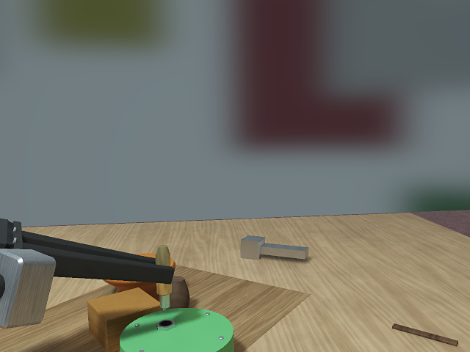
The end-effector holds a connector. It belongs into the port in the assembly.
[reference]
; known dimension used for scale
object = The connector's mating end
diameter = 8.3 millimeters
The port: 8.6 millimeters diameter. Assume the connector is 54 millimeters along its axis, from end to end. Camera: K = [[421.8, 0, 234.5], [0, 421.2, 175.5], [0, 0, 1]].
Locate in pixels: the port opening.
(165, 323)
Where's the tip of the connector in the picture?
(165, 307)
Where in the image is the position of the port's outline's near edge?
(165, 325)
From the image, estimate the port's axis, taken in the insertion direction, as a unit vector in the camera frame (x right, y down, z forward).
[0.02, 0.99, 0.12]
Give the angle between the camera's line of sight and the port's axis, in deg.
64°
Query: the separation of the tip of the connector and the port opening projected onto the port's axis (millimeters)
14.0 mm
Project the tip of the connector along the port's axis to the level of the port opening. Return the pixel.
(165, 323)
